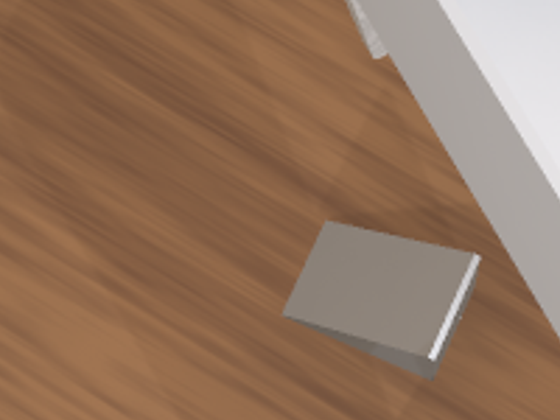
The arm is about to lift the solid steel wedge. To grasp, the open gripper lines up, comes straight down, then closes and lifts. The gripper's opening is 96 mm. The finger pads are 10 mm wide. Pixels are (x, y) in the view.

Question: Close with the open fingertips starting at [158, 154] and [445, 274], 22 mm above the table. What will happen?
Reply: A finger hits the solid steel wedge on the way in.
